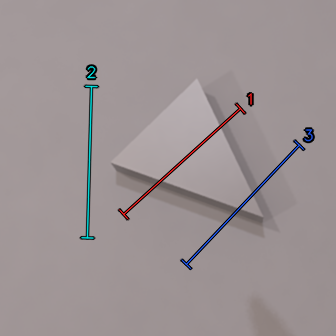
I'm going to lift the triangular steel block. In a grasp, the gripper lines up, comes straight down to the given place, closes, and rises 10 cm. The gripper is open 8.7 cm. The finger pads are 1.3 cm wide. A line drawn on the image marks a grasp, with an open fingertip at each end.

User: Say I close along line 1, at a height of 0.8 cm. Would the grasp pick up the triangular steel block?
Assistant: Yes.
